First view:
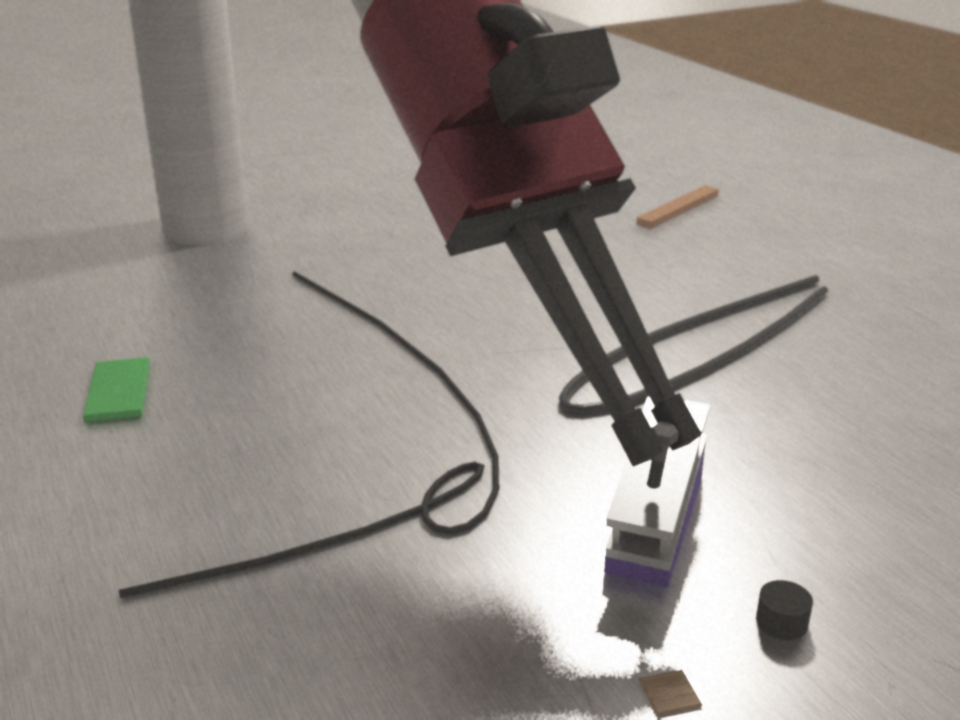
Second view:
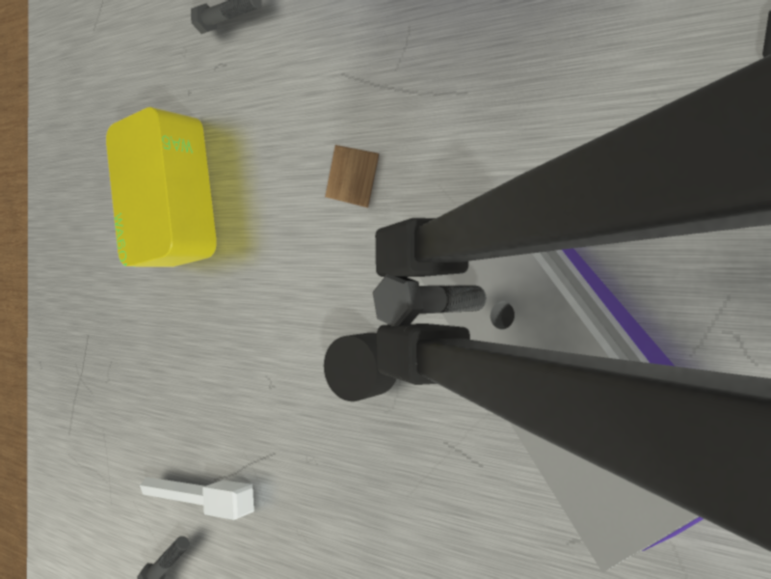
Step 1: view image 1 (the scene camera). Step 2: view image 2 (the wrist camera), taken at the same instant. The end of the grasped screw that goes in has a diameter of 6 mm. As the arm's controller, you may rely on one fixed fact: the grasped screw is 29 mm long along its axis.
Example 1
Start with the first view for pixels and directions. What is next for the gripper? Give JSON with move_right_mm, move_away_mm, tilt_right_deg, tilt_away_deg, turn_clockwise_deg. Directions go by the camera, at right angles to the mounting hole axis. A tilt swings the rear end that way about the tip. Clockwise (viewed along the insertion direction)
{"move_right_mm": 0.0, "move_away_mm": 5.3, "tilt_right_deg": -6, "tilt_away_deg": -3, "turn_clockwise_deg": 0}
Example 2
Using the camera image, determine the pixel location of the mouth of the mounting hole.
(653, 483)
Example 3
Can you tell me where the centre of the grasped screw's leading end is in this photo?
(653, 484)
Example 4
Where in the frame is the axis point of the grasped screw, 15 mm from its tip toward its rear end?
(659, 456)
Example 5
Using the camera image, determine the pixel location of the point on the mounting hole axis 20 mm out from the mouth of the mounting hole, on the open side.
(655, 448)
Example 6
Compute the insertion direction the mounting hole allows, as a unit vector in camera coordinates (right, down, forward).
[0.06, 0.78, 0.62]
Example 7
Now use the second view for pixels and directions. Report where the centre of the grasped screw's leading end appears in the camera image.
(476, 298)
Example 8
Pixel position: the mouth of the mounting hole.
(502, 315)
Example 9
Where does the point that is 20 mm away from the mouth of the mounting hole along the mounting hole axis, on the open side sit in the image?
(452, 307)
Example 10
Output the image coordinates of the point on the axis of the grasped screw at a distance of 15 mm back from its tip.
(435, 299)
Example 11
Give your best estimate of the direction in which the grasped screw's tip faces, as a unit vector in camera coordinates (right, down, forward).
[0.67, 0.00, 0.74]
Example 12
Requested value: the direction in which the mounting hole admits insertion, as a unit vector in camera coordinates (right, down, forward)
[0.64, 0.12, 0.76]
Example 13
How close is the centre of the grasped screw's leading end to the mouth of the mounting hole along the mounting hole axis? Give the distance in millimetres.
5.0 mm
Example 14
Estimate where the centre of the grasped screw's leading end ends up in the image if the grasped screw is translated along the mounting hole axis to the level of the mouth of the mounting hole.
(487, 300)
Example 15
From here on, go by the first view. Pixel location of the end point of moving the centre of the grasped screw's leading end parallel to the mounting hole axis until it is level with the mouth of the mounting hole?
(653, 493)
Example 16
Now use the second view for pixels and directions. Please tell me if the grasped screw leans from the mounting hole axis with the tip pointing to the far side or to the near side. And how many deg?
1° to the near side
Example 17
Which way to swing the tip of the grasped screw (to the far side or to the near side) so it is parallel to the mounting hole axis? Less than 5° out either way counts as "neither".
neither
